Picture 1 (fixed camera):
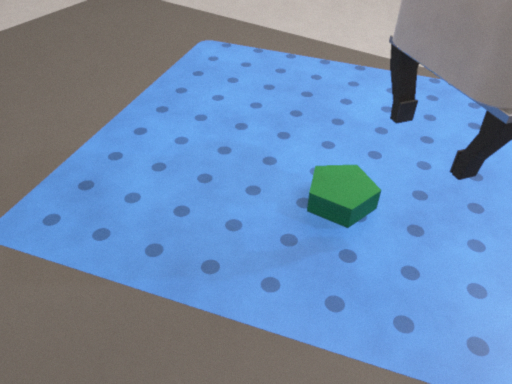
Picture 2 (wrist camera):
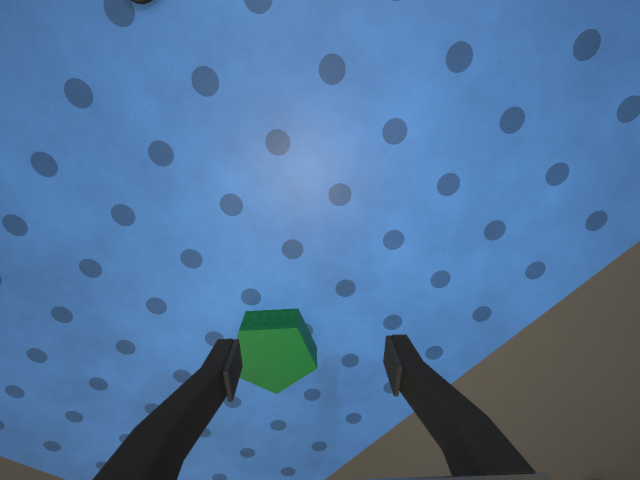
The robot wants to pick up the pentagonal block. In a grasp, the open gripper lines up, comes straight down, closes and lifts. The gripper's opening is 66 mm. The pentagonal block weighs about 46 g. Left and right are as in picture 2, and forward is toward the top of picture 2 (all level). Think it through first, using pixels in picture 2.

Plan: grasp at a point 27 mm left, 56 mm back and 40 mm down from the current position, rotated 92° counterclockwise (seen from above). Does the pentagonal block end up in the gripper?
Open fingertips: (267, 333) and (278, 408)
Their height above the table: 28 mm
Way in: clear.
Between the pads: nothing. They close 7 mm short of it.
Answer: No
